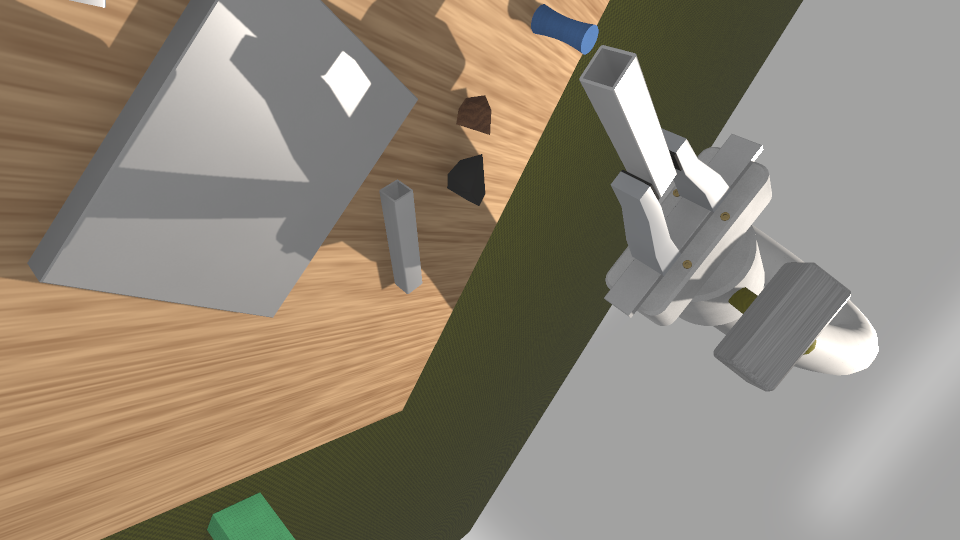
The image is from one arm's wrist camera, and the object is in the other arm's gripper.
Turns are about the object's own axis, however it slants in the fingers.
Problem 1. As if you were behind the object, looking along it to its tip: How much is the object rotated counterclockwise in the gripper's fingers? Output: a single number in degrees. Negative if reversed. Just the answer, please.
-5
